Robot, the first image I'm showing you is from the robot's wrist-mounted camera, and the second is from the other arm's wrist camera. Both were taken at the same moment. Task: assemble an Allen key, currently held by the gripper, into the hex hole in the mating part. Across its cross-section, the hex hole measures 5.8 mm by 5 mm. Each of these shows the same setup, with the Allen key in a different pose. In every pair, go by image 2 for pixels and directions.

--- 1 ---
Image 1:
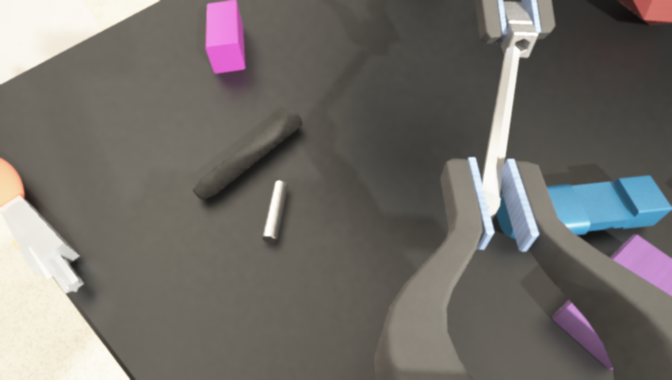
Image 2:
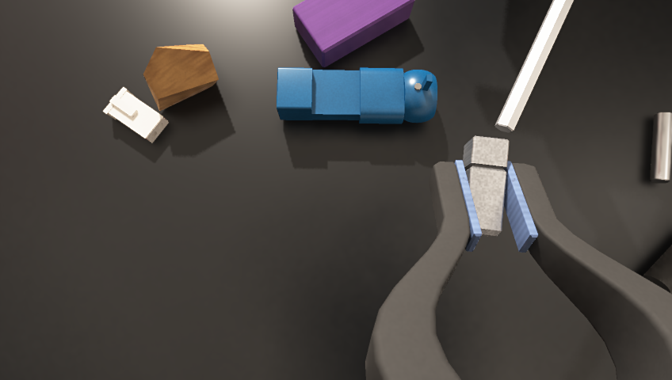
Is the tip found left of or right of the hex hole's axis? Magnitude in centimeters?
0.40 cm right
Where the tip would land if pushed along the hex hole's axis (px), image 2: (502, 144)
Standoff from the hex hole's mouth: 0.40 cm

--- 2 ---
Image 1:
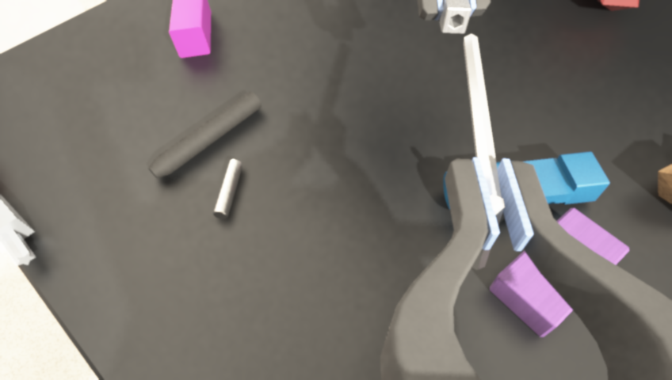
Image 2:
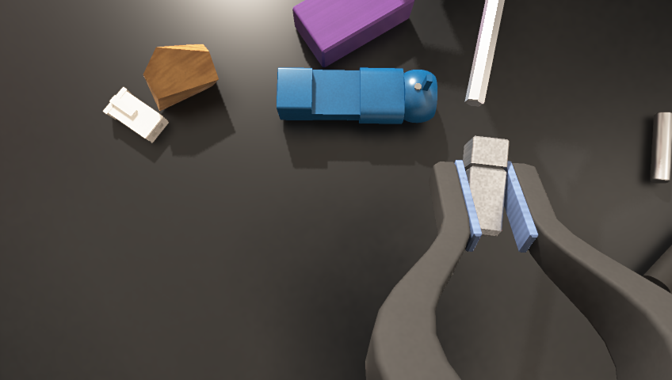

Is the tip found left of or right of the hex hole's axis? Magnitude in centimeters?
0.38 cm left
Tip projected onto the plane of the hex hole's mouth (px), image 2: (470, 141)
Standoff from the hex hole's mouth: 1.03 cm

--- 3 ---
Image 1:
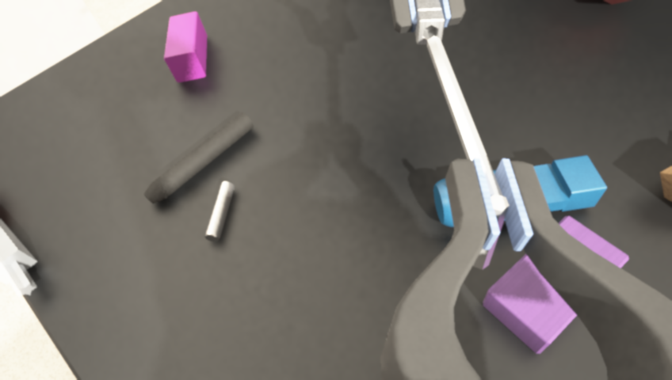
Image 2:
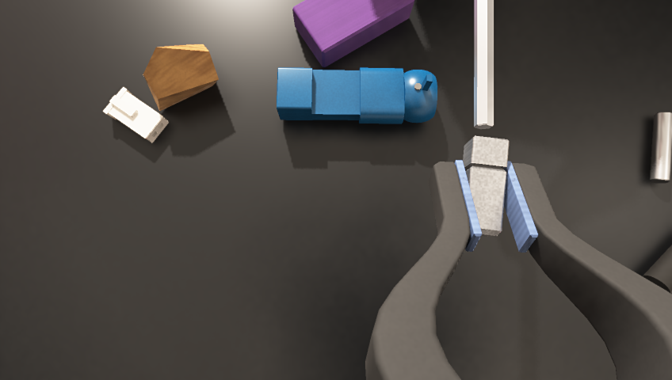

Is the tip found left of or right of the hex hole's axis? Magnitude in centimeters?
0.09 cm left
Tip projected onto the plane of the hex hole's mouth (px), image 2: (482, 142)
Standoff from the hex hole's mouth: 0.43 cm
